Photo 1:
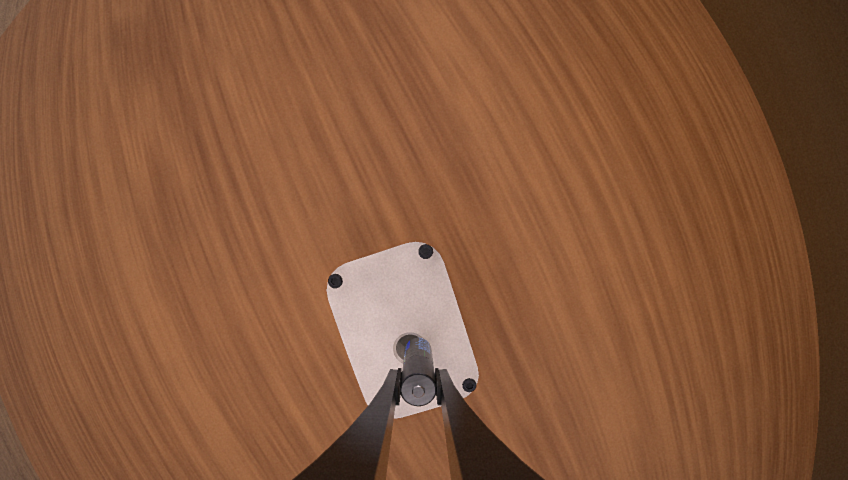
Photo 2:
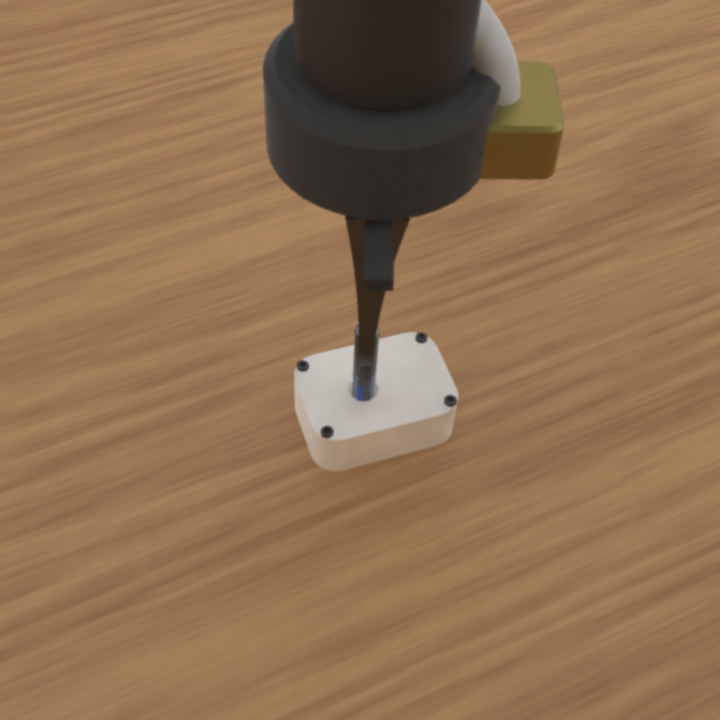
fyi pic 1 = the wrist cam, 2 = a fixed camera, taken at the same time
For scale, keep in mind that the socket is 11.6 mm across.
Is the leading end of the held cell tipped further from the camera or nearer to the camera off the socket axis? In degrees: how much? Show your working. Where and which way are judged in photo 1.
Leading end at [418, 350]
30 mm back along its center line: [418, 374]
If it were straight, that would be at [418, 374]
The difference has a component of 0.0 px further from the camera
At about 2.91 px/mm, that's 0.0 / 2.91 = 0.0 mm
Its tail end leans asin(0.0 / 30) = 0° that way
Final answer: 0°
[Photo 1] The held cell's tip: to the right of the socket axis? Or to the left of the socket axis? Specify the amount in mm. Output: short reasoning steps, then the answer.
Leading end at [418, 350], socket at [410, 349]
Gap along the axis ≈ 1.7 mm
Pushed straight in, it lands at [418, 349]
Its miss has a component of 8.1 px to the right
Scale that way ≈ 2.49 px/mm
Offset = 8.1 / 2.49 = 3.3 mm
Final answer: 3.3 mm right
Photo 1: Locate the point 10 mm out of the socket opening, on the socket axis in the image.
[409, 355]
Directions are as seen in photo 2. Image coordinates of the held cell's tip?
[363, 392]
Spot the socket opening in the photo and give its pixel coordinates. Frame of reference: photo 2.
[363, 388]
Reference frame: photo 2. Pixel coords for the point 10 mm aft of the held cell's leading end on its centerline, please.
[364, 379]
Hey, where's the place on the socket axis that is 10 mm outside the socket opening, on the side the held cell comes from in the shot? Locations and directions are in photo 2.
[364, 375]
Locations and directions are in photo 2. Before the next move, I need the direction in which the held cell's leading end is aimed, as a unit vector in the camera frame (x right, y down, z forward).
[-0.03, 0.61, 0.79]
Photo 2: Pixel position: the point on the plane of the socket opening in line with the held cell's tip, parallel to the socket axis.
[363, 394]
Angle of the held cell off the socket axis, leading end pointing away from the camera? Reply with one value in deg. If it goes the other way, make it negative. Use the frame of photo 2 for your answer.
0
